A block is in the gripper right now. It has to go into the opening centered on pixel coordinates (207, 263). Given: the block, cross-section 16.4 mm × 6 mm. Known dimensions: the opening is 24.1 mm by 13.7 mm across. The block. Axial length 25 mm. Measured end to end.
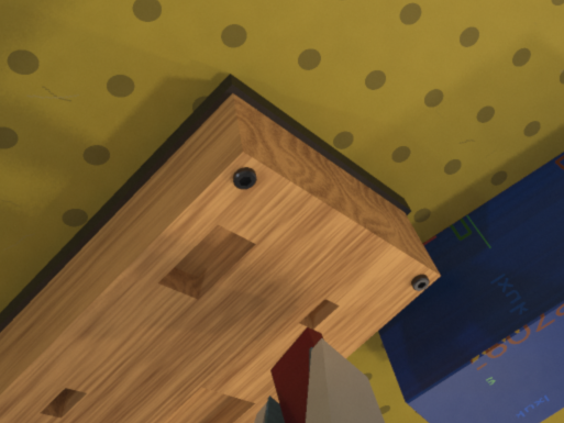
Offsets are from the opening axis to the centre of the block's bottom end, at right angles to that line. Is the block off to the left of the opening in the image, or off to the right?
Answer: It's off to the right.

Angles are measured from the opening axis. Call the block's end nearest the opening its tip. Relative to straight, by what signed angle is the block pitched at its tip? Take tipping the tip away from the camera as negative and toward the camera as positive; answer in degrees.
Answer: -5°

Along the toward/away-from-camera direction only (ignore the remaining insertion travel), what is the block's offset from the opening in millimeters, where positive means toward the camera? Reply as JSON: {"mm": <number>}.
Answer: {"mm": -31.7}

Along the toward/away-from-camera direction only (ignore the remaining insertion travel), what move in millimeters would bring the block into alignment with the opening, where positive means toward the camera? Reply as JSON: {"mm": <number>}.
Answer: {"mm": 31.7}

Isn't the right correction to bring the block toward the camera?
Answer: Yes

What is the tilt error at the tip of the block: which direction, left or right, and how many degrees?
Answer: Left, 6°

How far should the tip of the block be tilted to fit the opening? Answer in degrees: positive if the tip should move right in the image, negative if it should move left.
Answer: +6°
